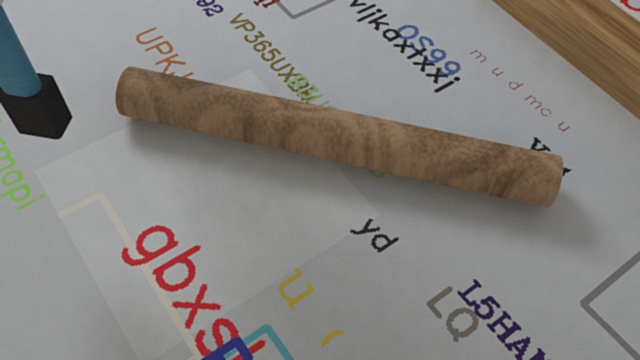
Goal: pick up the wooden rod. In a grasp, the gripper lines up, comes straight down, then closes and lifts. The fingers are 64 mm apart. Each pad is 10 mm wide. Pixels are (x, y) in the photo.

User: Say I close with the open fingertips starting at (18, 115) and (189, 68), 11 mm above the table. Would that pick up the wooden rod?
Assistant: No.
